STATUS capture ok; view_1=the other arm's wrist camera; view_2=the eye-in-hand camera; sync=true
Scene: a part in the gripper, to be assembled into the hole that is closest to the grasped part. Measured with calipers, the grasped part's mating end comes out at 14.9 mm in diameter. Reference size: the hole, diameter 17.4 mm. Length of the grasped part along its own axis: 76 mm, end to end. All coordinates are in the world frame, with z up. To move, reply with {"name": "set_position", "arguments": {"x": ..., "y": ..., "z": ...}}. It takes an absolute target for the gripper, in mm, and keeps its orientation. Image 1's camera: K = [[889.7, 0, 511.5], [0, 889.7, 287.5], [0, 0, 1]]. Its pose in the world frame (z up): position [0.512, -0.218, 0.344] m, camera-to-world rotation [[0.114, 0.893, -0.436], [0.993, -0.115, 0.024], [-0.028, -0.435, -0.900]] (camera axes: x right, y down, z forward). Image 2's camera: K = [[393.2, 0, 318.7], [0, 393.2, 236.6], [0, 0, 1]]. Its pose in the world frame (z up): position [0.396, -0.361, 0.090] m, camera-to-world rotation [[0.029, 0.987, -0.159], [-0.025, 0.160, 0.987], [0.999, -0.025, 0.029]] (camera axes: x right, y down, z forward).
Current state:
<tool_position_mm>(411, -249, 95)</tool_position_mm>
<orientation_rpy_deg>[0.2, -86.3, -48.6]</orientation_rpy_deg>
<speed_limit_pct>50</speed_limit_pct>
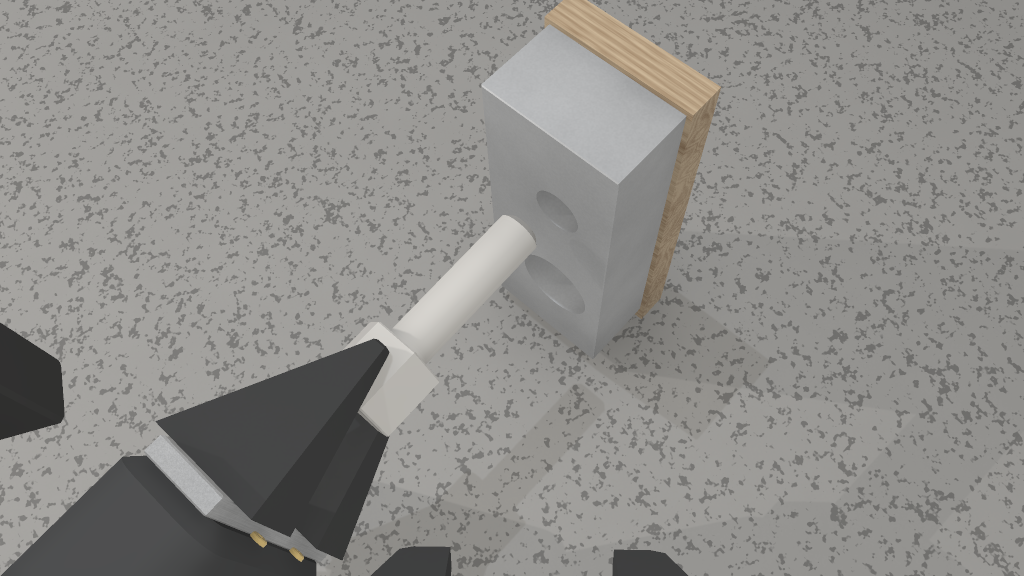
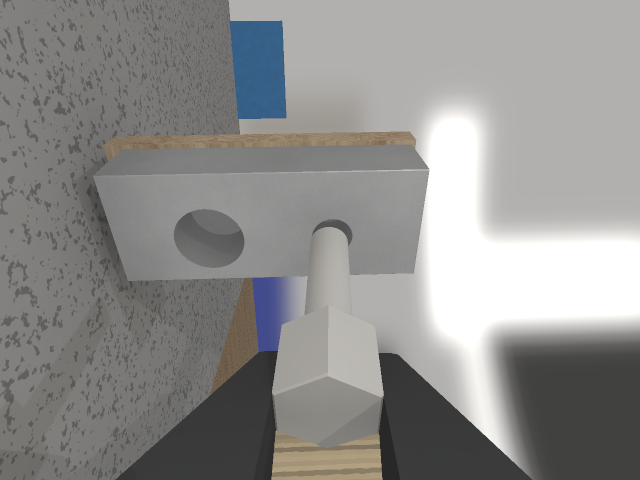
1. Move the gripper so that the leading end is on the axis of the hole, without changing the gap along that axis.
{"name": "set_position", "arguments": {"x": 415, "y": -246, "z": 97}}
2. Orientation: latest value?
[0.2, -86.3, -48.6]
